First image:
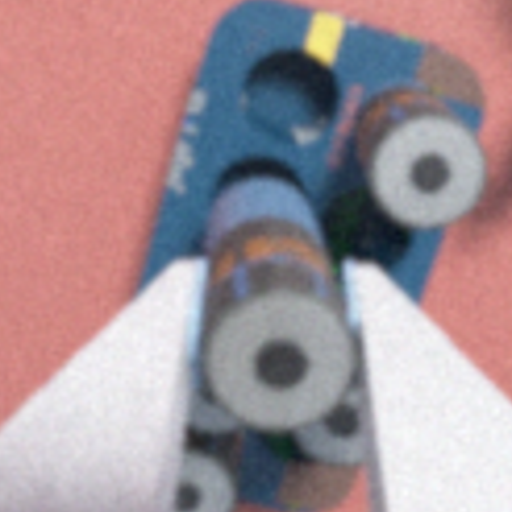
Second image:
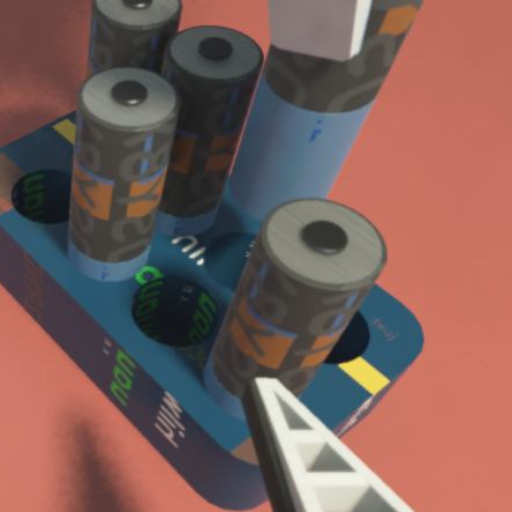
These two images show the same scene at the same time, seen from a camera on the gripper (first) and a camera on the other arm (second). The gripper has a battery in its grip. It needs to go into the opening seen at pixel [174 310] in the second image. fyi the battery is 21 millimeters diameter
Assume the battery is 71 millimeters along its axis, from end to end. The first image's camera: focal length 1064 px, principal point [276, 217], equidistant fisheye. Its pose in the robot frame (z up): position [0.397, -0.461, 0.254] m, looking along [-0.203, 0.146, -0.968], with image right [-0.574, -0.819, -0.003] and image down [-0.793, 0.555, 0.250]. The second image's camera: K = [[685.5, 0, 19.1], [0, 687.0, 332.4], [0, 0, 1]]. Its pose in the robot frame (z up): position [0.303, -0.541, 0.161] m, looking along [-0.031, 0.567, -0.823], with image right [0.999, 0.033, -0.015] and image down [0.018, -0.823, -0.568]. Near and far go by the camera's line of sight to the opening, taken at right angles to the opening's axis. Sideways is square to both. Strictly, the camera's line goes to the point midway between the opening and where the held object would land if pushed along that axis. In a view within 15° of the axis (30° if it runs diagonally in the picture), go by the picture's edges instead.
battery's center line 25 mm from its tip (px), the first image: [266, 267]
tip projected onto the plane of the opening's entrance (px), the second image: [245, 266]
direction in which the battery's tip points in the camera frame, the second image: [0.04, 0.52, 0.85]
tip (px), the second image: [275, 189]
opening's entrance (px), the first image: [366, 232]
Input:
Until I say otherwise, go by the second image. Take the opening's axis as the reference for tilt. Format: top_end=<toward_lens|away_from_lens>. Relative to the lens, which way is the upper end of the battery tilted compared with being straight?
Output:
top_end=toward_lens
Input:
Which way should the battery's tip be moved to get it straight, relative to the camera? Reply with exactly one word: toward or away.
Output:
toward
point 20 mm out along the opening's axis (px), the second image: [190, 256]
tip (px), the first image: [260, 231]
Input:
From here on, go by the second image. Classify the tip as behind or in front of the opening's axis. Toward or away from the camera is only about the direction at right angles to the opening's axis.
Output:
behind
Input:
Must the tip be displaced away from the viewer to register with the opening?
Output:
no
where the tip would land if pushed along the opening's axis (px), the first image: [263, 199]
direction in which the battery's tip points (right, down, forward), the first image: [-0.05, -0.24, 0.97]
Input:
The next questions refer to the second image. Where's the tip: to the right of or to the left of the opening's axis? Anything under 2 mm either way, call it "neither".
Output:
right
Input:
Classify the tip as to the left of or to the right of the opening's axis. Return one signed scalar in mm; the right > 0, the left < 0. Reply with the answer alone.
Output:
13
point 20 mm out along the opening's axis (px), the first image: [373, 258]
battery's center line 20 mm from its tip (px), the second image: [304, 118]
